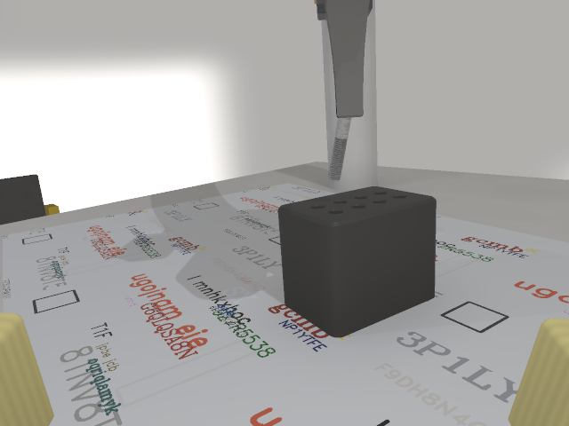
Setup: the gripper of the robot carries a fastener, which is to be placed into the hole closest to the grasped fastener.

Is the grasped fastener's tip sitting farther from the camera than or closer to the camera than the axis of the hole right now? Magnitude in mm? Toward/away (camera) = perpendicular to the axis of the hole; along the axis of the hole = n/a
0 mm
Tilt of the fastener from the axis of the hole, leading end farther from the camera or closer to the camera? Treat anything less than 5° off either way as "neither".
farther
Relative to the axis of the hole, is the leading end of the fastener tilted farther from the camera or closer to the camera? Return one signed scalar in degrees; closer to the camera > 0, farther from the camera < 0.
-13
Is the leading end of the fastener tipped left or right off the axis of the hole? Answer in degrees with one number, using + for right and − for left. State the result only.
-11
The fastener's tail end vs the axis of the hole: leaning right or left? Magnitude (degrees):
right, 11°
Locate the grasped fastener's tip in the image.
(334, 178)
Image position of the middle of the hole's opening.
(340, 201)
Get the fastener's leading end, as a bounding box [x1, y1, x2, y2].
[327, 175, 340, 180]
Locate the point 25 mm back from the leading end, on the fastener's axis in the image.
(343, 126)
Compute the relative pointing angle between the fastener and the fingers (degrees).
17°
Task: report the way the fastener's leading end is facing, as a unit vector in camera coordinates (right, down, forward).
[-0.11, 0.88, 0.46]
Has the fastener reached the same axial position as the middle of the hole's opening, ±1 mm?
no
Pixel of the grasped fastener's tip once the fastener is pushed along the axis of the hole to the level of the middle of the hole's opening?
(335, 202)
